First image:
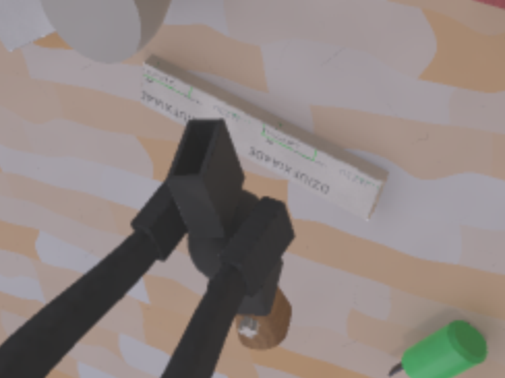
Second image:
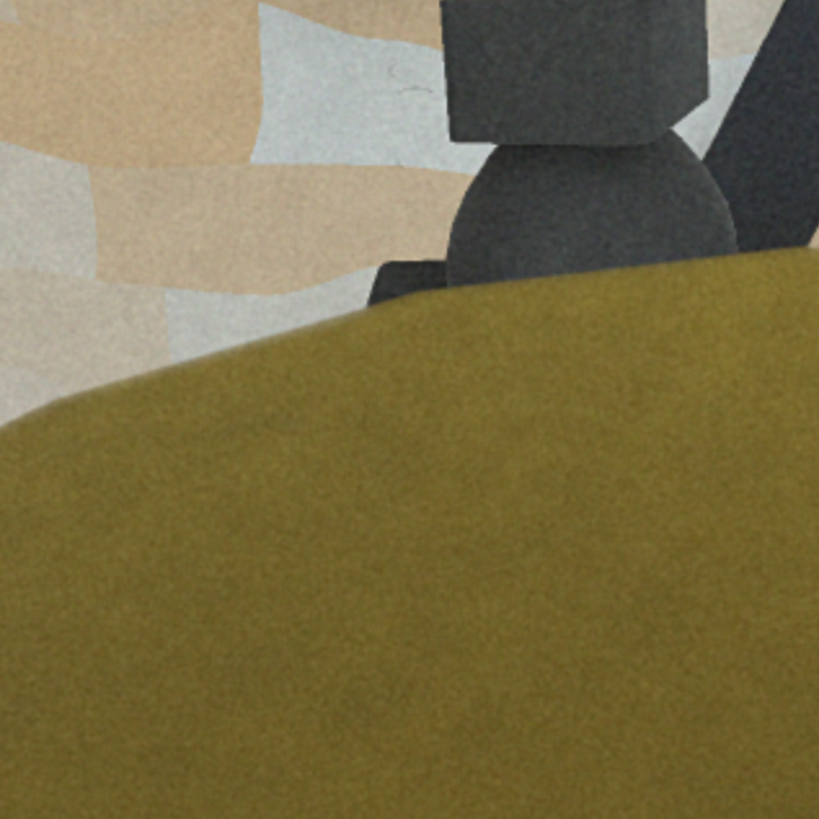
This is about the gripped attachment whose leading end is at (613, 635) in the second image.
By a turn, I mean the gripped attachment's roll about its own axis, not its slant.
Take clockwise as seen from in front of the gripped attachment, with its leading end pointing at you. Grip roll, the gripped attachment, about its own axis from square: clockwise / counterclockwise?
counterclockwise
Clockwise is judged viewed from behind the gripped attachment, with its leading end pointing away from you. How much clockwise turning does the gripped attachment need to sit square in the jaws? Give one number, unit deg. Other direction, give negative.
-20
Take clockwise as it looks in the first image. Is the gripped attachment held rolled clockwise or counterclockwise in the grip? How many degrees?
counterclockwise, 20°
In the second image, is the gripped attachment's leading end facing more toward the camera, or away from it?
away
